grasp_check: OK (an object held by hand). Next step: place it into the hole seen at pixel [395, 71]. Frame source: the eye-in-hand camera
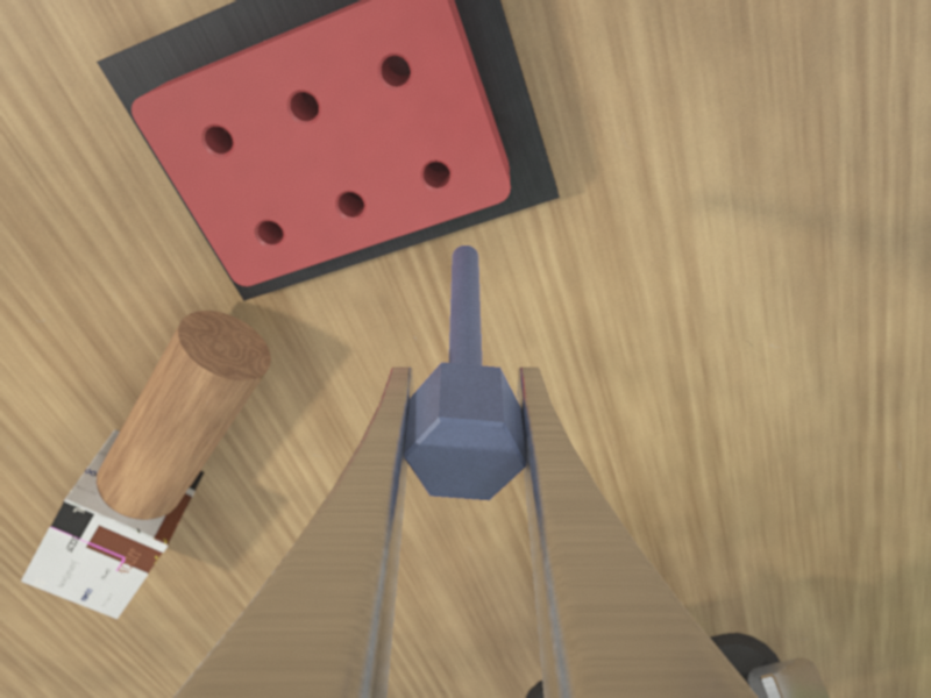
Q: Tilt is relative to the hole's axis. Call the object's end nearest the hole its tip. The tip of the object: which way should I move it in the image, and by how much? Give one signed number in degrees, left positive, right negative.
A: -2°
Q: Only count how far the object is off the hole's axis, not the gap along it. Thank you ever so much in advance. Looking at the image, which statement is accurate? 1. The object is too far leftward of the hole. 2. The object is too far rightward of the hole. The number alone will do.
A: 2
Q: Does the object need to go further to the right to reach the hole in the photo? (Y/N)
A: N
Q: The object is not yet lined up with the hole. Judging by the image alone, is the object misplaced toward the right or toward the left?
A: Toward the right
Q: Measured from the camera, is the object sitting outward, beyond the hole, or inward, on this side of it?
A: Outward
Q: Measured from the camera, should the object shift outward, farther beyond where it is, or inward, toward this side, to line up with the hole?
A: Inward
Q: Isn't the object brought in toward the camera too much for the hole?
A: No
